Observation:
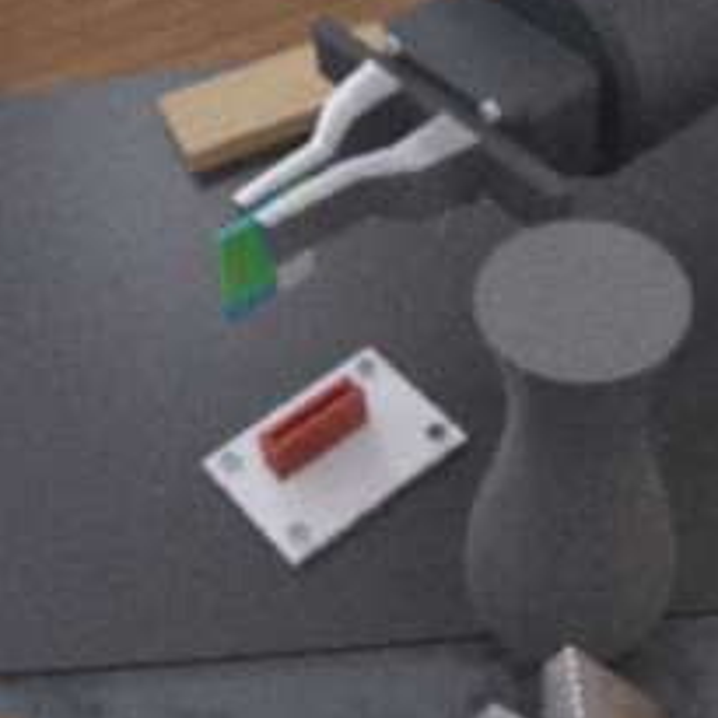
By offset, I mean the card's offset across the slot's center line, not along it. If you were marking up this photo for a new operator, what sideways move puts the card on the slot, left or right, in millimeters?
Right, 3 mm

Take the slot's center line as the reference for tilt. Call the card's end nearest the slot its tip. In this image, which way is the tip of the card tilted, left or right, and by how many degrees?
Left, 5 degrees

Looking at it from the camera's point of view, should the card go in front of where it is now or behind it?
front

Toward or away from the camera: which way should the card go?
Toward the camera

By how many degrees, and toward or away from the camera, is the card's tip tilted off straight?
9 degrees, away from the camera.
